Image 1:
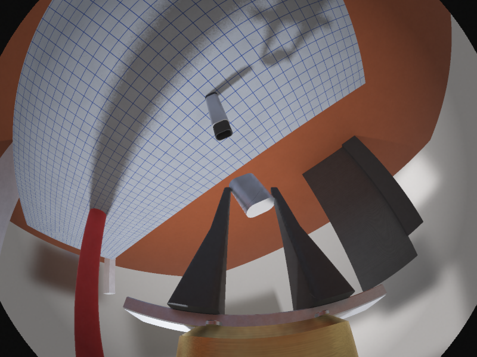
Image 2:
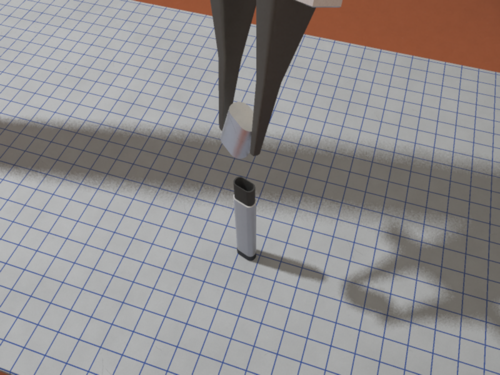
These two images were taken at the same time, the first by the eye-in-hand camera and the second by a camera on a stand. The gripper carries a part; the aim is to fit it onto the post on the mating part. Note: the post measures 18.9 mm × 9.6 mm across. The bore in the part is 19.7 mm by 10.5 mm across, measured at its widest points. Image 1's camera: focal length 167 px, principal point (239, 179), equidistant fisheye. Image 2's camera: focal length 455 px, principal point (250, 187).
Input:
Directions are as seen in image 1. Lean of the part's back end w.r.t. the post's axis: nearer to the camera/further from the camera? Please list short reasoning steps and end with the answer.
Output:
Leading end at (241, 182)
30 mm back along its center line: (260, 206)
If it were straight, that would be at (252, 212)
The difference has a component of 2.0 px nearer to the camera
At about 0.65 px/mm, that's 2.0 / 0.65 = 3.1 mm
Its back end leans asin(3.1 / 30) = 6° that way, so its leading end points further from the camera
Answer: nearer
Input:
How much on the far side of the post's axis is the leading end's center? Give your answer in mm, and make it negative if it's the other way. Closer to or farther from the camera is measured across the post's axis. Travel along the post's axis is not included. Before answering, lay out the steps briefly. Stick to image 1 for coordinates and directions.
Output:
Image 1: leading end at (241, 182), post at (224, 135)
Image 2: leading end at (234, 144), post at (244, 184)
Let g be the gap along the axis, d the offset away from image 1's camera, and s the offset to the right in image 1
s ≈ 1.6 mm
In image 1 it looks 41.1 mm out along the axis: 0.56 g + 0.83 d - 0.01 s = 41.1
In image 2 it looks 27.2 mm out along the axis: 0.57 g - 0.59 d - 0.57 s = 27.2
Solving: g = 59.2 mm, d = 9.6 mm
Answer: 9.6
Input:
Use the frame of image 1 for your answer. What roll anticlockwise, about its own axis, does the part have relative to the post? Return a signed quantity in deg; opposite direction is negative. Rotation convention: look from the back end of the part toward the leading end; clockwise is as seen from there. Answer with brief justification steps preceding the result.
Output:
Across its leading end, its midline runs from (228, 187) to (254, 177)
Matched to the post, that would run from (229, 189) to (253, 174)
So it's rolled about 17° clockwise
Answer: -17
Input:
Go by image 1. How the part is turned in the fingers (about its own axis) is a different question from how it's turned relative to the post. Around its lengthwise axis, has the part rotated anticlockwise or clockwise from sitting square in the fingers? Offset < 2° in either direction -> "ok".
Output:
anticlockwise
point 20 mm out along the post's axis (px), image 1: (227, 146)
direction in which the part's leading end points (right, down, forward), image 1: [-0.43, -0.57, 0.70]
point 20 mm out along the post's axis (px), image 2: (243, 169)
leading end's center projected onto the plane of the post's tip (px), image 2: (237, 192)
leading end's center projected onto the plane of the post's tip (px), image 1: (227, 141)
